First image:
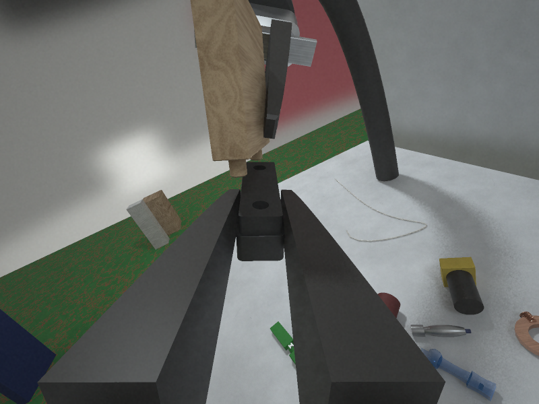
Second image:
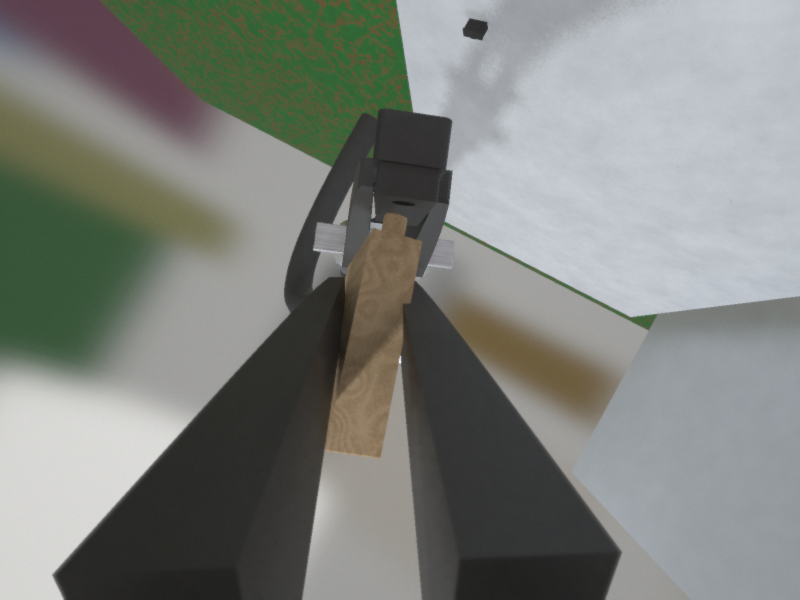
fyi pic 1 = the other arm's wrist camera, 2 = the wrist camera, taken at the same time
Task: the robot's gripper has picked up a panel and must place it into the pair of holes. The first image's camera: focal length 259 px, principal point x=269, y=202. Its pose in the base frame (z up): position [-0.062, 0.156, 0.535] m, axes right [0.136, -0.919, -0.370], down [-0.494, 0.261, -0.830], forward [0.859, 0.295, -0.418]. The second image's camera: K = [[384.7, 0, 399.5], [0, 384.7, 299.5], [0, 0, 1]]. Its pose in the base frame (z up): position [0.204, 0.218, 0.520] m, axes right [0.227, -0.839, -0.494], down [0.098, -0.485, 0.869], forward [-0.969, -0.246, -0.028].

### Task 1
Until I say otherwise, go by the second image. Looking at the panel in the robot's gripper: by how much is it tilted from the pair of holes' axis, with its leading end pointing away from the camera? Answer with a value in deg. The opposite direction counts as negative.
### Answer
12
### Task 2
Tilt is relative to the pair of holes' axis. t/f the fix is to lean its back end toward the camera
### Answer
false
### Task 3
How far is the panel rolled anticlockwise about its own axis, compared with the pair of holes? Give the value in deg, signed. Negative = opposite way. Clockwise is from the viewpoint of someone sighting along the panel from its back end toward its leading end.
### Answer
-9
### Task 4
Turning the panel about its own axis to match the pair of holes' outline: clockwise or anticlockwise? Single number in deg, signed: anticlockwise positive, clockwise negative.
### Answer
9
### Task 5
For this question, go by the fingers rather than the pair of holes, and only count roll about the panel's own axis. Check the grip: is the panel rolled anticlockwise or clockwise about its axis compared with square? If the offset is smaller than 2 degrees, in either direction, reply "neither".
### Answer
Clockwise
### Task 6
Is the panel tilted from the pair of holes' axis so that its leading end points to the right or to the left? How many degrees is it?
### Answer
Right, 5 degrees
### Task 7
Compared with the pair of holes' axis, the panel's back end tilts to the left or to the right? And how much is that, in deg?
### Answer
Left, 5 degrees
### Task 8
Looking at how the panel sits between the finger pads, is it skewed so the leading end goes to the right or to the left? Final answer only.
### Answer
Right
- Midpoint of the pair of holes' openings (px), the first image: x=260, y=183
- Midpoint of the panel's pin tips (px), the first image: x=249, y=166
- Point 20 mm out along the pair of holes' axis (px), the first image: x=260, y=147
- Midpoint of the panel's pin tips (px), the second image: x=382, y=234
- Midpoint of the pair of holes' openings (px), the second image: x=400, y=213
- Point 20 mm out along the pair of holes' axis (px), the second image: x=393, y=266
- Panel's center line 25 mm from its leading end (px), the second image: x=368, y=299
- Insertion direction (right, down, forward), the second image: [0.12, -0.99, -0.07]
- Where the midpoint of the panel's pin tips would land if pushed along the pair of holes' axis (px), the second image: x=385, y=210
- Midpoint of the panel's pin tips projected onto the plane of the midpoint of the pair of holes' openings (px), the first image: x=249, y=181
